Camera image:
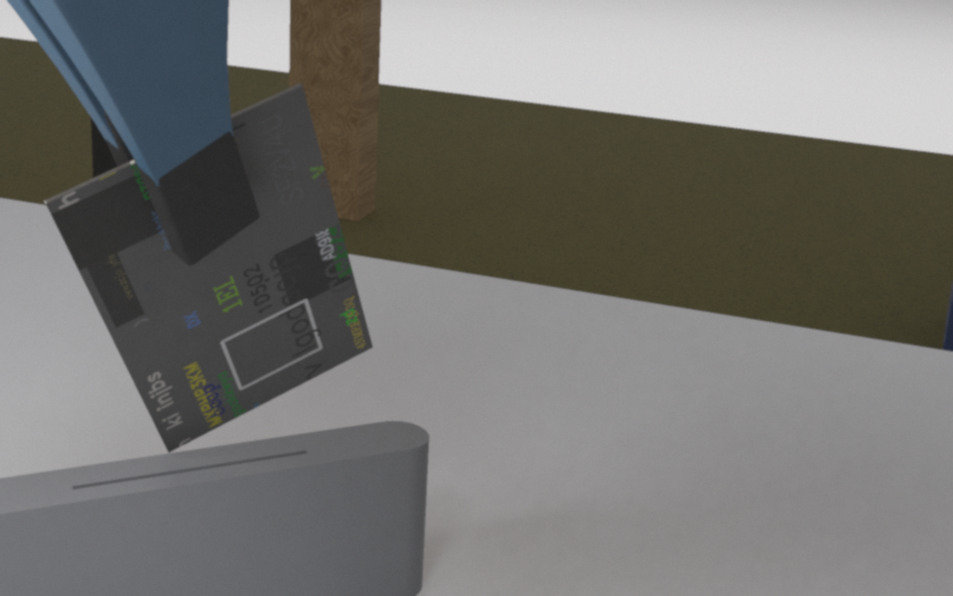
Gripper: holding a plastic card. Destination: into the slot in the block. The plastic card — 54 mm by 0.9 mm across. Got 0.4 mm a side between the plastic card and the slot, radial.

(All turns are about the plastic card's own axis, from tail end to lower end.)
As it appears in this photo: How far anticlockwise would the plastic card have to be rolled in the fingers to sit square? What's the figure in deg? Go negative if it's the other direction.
+13
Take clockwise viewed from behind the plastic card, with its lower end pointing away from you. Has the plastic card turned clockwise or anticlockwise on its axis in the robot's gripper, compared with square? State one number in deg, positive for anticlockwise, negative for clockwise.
-13
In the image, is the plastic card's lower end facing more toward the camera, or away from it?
Away
